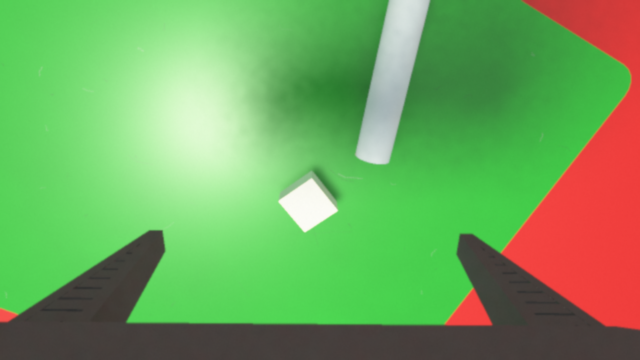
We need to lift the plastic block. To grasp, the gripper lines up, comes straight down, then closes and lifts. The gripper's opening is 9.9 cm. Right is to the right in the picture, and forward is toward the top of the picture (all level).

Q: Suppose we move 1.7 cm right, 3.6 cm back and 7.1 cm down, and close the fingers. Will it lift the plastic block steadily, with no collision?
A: No

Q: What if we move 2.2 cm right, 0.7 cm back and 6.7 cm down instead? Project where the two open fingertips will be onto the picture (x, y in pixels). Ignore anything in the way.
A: [257, 181] and [457, 184]

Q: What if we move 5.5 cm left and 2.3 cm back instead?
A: [18, 296] and [298, 299]

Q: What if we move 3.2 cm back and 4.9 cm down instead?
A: [208, 246] and [416, 248]

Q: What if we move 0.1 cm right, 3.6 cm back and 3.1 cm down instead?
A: [202, 274] and [427, 276]

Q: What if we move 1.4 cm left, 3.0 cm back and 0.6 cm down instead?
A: [143, 301] and [405, 303]

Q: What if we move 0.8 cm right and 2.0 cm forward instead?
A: [181, 184] and [491, 188]

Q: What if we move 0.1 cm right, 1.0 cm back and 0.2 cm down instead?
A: [171, 262] and [453, 265]

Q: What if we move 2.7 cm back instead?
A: [174, 304] and [448, 307]
